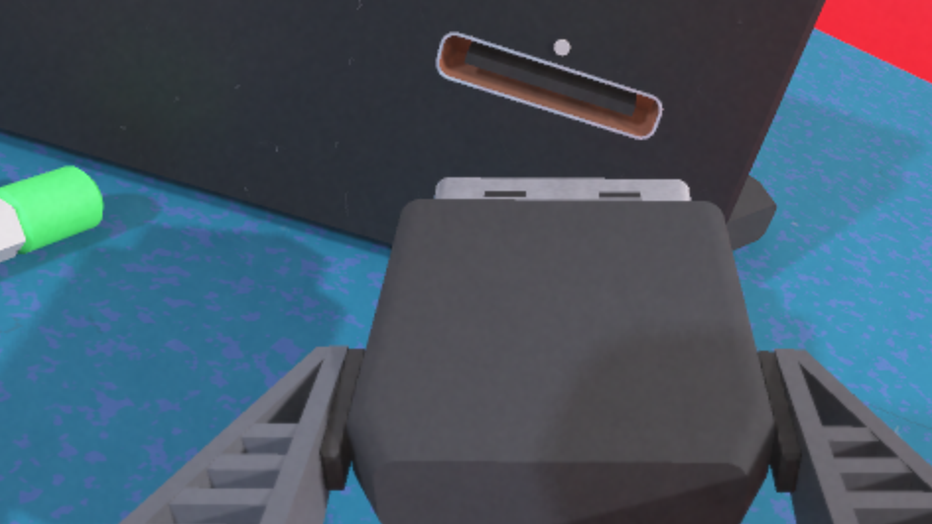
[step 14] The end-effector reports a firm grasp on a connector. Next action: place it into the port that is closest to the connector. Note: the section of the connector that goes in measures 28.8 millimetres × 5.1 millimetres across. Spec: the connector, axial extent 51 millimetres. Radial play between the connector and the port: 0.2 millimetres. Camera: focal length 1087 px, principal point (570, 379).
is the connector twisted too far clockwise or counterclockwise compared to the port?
counterclockwise
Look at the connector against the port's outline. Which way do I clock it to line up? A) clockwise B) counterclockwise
A
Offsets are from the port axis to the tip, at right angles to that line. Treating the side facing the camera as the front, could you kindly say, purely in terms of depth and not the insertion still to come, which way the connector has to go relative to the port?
Toward the front
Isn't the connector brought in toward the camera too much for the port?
No
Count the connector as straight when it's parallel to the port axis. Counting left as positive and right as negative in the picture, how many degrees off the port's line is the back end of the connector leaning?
-4.3°
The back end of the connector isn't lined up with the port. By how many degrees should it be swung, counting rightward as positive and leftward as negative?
-4.3°
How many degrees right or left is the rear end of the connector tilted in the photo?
4.3° right.
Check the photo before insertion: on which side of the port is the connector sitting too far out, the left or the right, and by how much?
The right, 4 mm
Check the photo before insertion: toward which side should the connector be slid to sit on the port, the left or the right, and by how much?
The left, 4 mm
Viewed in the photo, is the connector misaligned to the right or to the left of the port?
Right
